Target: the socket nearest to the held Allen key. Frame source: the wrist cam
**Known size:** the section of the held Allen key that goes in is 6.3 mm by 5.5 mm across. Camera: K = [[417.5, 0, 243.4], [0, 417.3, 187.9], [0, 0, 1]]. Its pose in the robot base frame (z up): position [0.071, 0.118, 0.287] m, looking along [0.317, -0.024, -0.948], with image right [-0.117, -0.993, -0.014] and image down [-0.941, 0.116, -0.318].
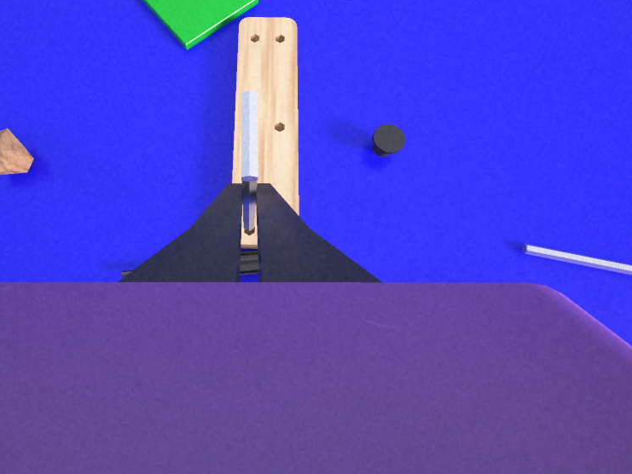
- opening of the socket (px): [249, 229]
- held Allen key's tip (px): [248, 225]
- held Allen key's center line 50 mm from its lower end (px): [249, 197]
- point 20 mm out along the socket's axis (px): [249, 221]
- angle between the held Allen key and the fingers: 35.8 deg
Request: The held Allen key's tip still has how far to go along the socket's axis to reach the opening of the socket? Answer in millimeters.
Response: Can't tell exactly from nearly end-on: roughly 13 to 39 mm. A look from the side would help.
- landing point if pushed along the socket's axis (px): [248, 237]
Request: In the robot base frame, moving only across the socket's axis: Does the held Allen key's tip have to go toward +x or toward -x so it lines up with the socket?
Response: +x
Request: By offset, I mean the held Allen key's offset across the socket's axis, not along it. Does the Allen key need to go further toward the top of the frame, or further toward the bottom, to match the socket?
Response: Further toward the top
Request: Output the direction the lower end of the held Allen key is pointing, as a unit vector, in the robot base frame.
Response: [0.01, 0.00, -1.00]
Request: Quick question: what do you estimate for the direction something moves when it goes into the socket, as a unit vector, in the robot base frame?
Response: [0.00, 0.00, -1.00]
